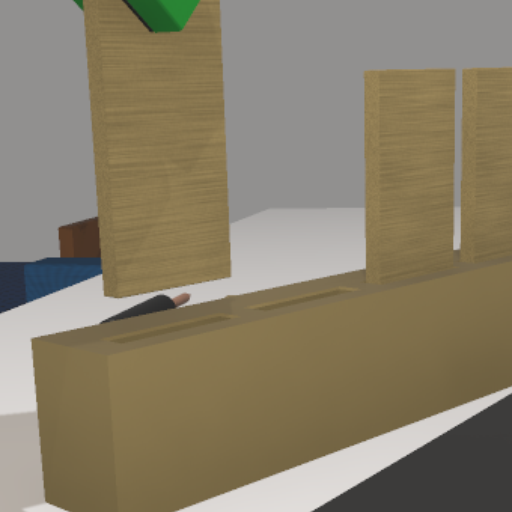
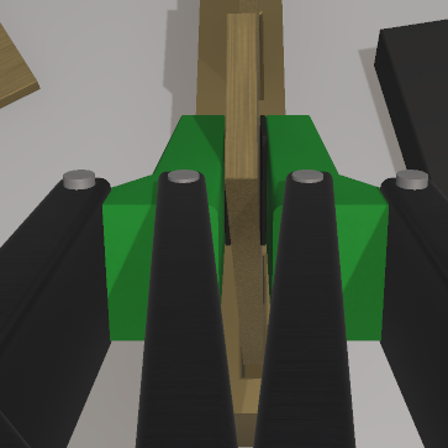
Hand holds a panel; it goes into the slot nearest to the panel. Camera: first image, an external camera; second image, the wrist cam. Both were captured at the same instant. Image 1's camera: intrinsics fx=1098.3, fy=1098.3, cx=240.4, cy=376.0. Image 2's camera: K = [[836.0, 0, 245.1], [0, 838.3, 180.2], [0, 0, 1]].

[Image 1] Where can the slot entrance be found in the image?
x=173, y=327
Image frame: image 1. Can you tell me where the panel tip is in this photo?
x=170, y=286
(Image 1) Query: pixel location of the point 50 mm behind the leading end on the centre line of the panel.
x=157, y=61
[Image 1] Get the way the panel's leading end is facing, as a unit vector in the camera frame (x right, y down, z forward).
[0.04, 0.97, 0.25]
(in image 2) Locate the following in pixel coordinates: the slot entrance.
x=253, y=313
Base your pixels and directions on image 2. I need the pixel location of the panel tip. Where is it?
x=253, y=301
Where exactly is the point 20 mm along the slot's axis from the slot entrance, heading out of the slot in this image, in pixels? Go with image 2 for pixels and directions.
x=251, y=285
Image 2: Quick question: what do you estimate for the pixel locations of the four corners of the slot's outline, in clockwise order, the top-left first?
x=241, y=255, x=264, y=254, x=265, y=376, x=241, y=376
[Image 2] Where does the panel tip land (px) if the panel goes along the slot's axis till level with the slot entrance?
x=253, y=315
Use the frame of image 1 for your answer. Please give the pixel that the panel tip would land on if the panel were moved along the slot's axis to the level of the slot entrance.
x=172, y=327
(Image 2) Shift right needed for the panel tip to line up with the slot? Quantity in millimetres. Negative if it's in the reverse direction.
0
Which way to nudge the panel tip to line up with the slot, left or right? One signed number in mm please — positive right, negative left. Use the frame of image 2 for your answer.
0
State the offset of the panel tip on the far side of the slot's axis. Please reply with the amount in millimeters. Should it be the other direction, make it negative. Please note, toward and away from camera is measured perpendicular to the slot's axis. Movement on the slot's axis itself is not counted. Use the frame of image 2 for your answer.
-1
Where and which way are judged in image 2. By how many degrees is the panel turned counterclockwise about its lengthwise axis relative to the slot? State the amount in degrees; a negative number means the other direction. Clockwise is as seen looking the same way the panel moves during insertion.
0
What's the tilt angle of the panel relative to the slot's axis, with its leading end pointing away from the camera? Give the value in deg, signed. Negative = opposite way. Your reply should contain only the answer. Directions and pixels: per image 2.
0
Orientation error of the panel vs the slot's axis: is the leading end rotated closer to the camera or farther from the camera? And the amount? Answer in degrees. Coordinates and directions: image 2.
0 deg
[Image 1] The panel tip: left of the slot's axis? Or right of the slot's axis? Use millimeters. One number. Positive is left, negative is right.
0
